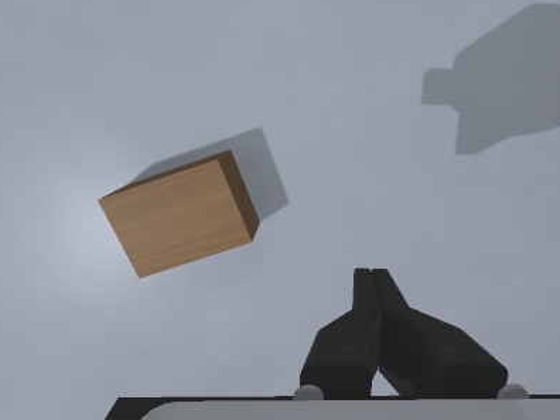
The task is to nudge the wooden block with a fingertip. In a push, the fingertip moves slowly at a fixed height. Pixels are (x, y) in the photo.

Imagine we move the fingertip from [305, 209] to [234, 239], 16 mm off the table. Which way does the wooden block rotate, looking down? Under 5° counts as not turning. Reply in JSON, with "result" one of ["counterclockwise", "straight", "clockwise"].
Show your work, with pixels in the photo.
In the photo, it goes mostly left.
The center of mass is at [186, 212].
The push's line passes below the center of mass.
Pushing left, below the center of mass, turns it clockwise.
Answer: {"result": "clockwise"}
